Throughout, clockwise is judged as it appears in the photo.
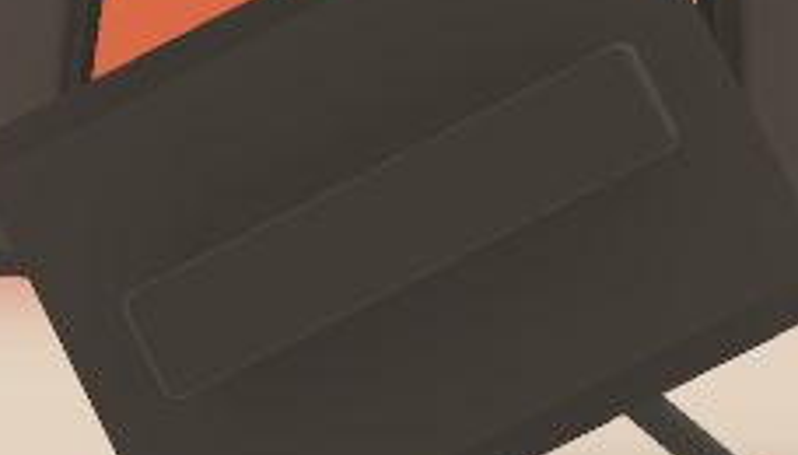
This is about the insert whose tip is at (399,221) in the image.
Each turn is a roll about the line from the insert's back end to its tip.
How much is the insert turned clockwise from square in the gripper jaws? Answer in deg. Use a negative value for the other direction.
-30
